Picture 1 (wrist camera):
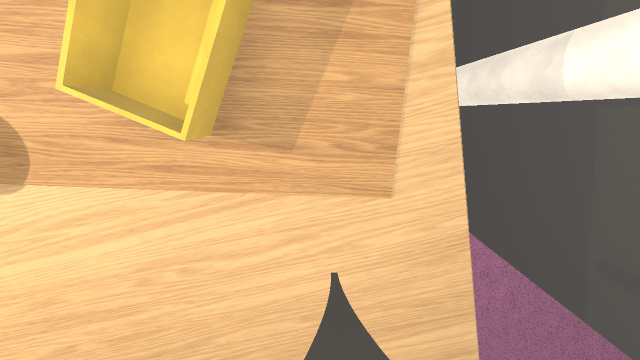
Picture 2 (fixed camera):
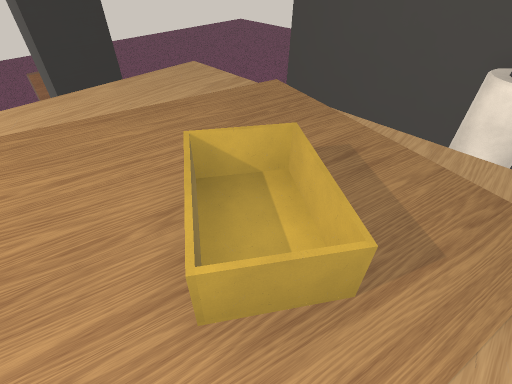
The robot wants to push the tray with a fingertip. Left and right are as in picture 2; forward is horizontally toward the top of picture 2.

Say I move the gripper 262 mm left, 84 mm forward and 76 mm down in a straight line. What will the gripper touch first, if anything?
The tray
